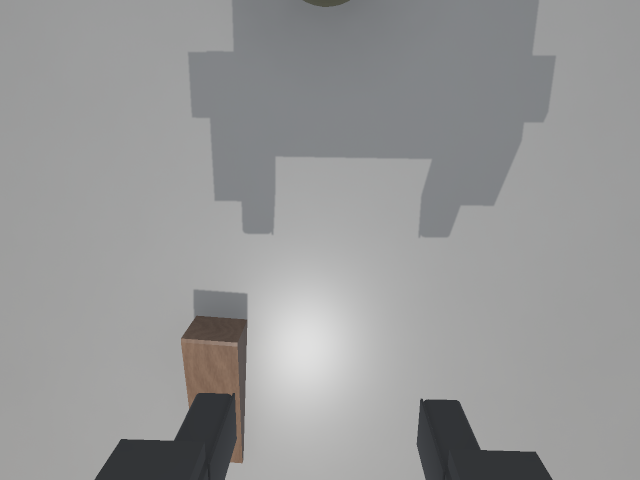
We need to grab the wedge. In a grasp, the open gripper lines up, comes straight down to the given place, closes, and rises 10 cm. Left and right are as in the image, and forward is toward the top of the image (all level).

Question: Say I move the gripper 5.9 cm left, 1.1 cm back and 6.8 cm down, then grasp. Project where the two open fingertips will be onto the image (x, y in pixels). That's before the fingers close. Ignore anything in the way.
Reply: [147, 344] and [271, 347]

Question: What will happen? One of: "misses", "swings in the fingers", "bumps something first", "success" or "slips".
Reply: success

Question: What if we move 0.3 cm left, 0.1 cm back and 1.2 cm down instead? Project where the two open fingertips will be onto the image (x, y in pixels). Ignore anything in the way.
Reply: [235, 396] and [404, 401]

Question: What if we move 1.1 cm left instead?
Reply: [202, 415] and [384, 421]

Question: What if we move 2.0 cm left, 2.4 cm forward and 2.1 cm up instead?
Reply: [144, 389] and [363, 395]

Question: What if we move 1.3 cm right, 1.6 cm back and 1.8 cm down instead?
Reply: [282, 424] and [443, 428]

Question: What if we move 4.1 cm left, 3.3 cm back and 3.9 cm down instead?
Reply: [164, 422] and [302, 426]

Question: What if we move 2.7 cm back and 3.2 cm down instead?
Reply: [254, 423] and [400, 427]

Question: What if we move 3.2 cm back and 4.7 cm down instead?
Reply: [260, 410] and [395, 414]
